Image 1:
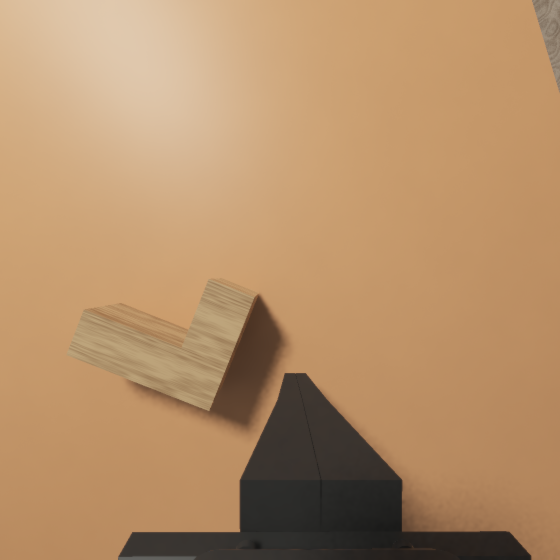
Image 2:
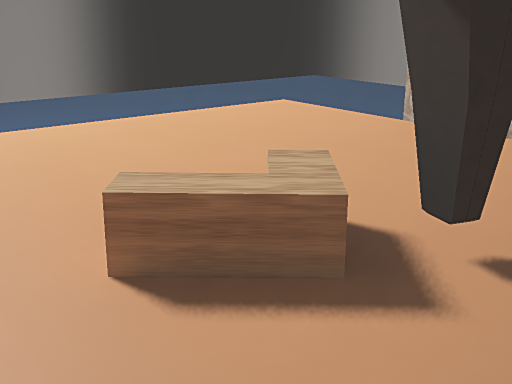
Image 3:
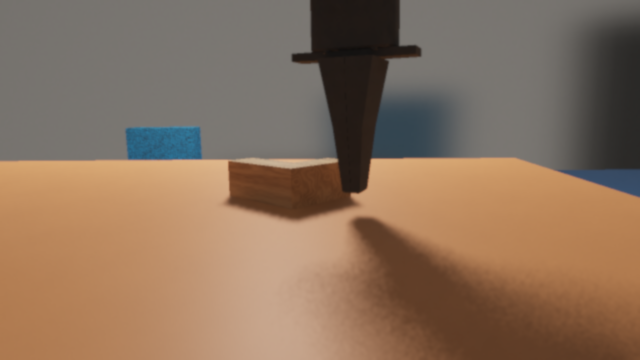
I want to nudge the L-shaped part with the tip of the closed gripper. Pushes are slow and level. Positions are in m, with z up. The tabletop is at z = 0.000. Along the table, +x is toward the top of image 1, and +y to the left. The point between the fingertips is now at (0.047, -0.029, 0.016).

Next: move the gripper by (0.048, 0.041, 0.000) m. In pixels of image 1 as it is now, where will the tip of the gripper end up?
(229, 310)

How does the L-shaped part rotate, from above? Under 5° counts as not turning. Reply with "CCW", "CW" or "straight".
CCW

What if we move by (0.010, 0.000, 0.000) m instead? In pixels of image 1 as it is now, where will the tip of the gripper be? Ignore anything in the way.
(295, 370)
